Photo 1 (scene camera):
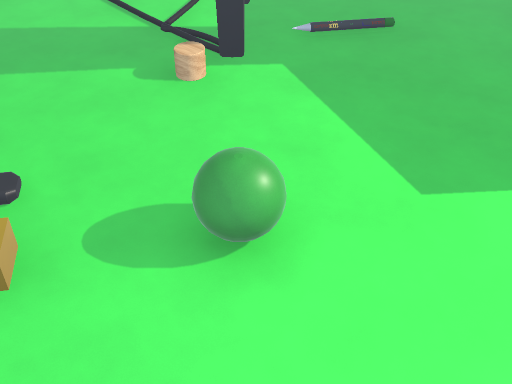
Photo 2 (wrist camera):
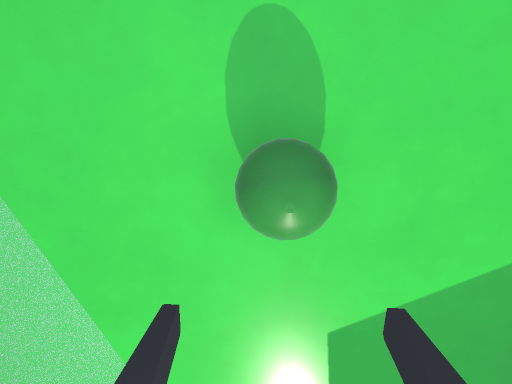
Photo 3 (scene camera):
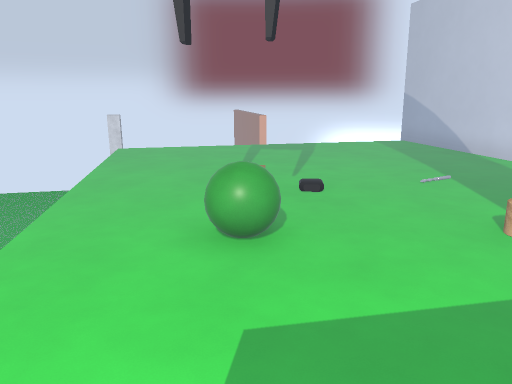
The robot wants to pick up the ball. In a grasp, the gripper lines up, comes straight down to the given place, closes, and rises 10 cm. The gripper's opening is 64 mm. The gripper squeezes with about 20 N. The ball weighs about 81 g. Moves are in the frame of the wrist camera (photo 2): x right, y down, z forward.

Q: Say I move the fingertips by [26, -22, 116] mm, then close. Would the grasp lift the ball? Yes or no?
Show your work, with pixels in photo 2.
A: Open fingertips: [259, 219] and [361, 221]
Their height above the table: 39 mm
Way in: a finger hits the ball at [259, 223].
Answer: No
